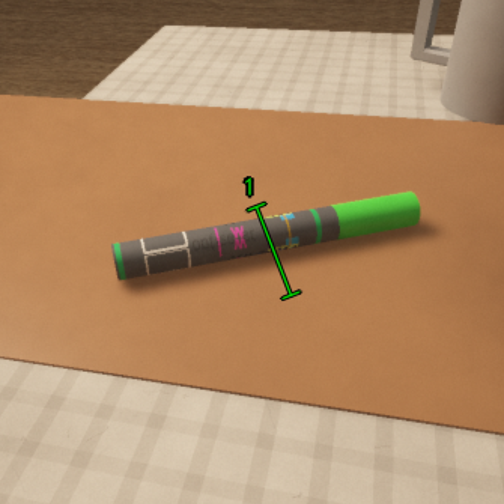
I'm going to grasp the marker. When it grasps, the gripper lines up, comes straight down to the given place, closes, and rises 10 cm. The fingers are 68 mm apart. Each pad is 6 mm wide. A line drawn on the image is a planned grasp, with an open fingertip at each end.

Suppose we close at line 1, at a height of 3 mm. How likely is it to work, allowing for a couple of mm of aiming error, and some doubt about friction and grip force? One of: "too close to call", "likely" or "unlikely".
likely
